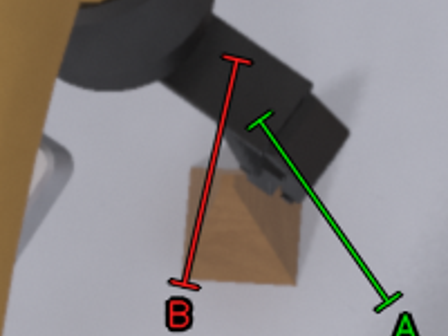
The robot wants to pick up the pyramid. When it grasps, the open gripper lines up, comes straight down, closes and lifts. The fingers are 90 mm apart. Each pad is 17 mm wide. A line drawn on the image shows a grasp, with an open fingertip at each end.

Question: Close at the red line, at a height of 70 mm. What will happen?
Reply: It's held firmly, and lifts cleanly.
